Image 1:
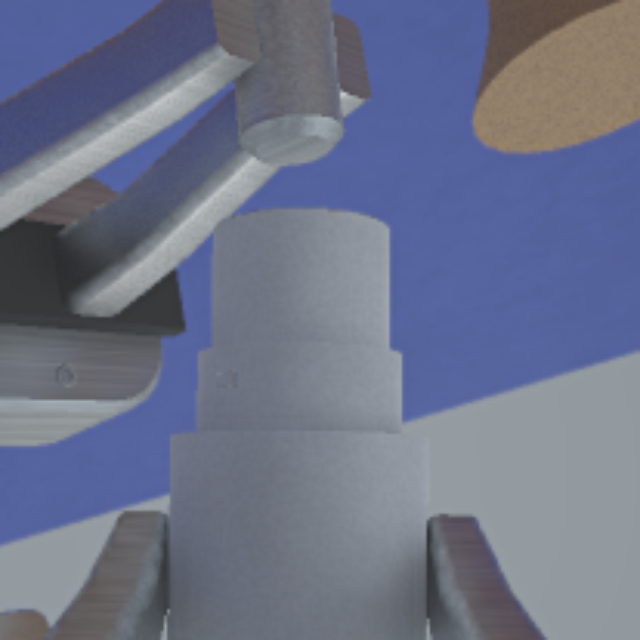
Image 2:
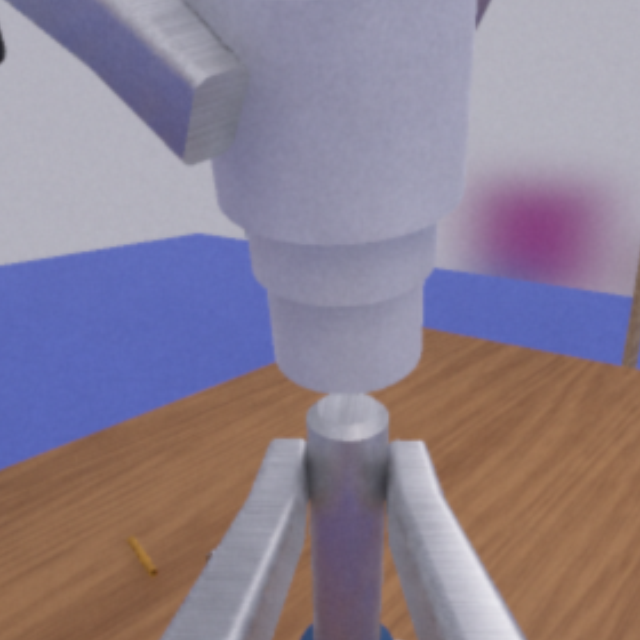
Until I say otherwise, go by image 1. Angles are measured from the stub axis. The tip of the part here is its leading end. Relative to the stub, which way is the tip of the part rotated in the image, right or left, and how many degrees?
Right, 6 degrees

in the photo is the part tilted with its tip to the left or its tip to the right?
right

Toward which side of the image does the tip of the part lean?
Right

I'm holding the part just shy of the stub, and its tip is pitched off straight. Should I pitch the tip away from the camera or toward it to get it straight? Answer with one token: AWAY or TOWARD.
AWAY

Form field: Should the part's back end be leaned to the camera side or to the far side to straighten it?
The back end should be leaned 3° to the camera side.

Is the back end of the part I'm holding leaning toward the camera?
No.
